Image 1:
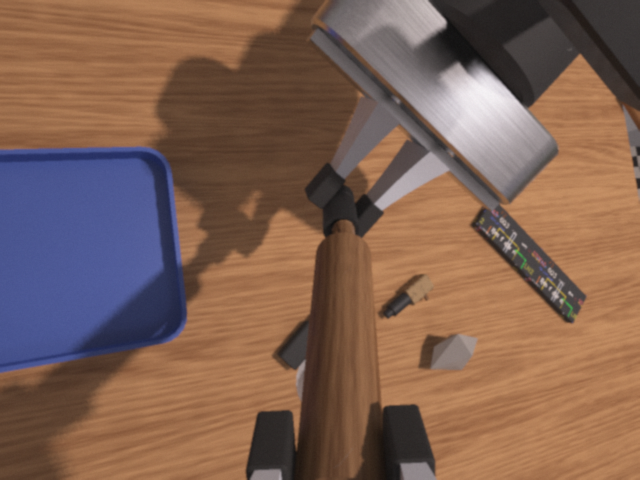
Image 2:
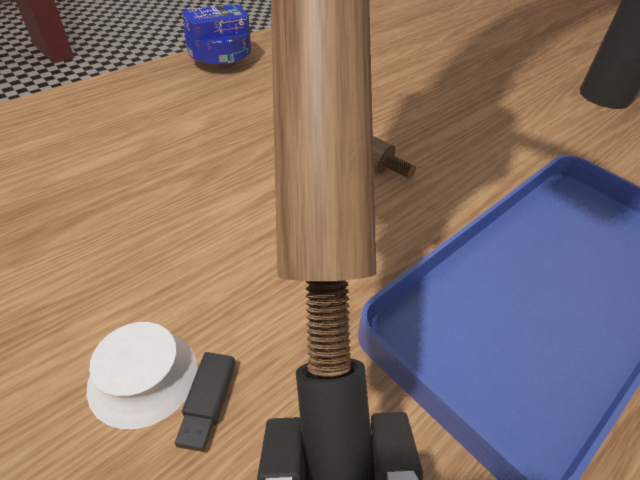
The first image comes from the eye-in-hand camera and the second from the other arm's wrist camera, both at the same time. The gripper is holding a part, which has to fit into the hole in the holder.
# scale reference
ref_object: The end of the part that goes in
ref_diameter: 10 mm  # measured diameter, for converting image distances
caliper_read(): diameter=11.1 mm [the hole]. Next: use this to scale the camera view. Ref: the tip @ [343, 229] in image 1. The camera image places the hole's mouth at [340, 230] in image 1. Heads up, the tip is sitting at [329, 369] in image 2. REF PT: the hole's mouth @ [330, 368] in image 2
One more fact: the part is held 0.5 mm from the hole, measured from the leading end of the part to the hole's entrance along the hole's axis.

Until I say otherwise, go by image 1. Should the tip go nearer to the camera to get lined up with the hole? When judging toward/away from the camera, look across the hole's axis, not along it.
no
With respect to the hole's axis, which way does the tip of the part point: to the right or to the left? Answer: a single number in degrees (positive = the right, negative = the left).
3
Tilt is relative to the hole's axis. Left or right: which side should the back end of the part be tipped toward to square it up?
Right
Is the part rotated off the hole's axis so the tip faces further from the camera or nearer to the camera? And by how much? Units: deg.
further, 2°
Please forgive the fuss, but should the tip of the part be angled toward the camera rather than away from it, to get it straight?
Yes
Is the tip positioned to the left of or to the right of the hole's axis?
right
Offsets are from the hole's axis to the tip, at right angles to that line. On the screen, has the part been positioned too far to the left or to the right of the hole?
It has been positioned too far to the right.
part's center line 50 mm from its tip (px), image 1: [342, 302]
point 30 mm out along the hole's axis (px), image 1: [344, 272]
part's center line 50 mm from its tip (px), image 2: [323, 145]
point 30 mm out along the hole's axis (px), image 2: [317, 238]
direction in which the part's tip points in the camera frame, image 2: [0.03, 1.00, 0.04]
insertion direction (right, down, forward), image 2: [0.09, 0.99, 0.05]
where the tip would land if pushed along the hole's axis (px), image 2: [329, 371]
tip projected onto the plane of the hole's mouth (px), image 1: [343, 228]
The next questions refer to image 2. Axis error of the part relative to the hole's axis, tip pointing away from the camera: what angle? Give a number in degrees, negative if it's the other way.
-1
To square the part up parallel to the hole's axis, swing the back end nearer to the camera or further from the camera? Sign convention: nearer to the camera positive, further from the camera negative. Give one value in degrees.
1
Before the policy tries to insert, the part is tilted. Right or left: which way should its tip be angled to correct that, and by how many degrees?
Right, 4 degrees
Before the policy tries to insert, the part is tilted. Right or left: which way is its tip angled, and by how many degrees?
Left, 4 degrees
